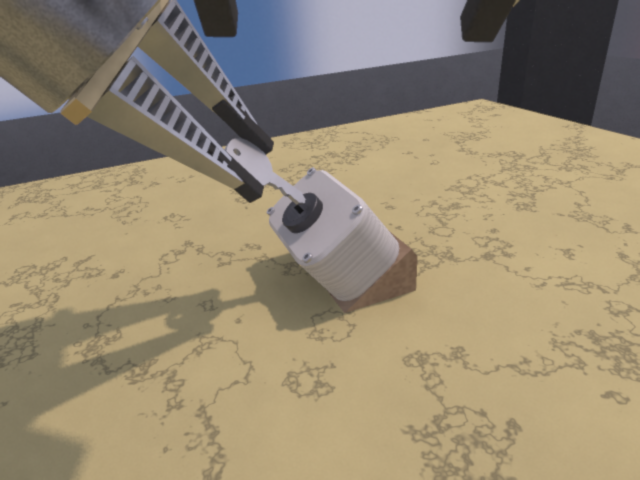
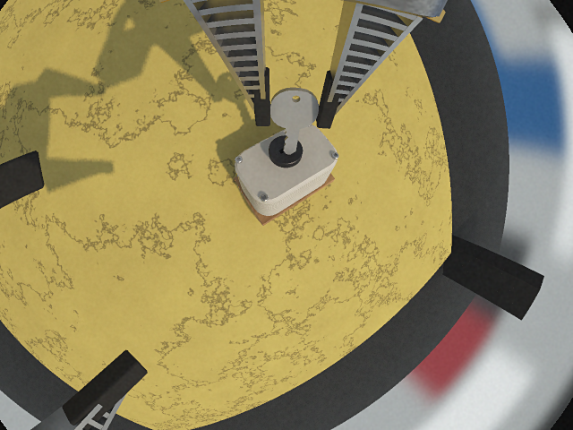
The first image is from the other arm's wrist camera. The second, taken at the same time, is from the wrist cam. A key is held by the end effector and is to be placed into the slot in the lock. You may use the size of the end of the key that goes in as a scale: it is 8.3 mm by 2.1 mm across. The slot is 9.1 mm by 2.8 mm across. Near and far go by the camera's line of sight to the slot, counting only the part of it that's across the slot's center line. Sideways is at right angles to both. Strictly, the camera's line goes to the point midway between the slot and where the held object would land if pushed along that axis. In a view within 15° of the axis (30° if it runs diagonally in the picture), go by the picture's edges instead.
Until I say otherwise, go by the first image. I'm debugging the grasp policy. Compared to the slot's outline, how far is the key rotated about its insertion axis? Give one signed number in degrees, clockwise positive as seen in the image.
34°
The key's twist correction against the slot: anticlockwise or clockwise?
The twist correction is anticlockwise.
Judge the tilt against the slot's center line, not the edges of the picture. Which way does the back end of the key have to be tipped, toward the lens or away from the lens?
Toward the lens
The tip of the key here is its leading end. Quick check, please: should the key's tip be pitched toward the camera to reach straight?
No
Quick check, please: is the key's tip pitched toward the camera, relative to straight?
Yes
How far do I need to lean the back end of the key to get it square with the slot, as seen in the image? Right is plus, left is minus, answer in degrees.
10°
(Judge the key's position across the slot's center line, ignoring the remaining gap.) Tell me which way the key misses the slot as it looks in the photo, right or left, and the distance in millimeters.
Right, 4 millimeters
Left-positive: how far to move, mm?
4 mm
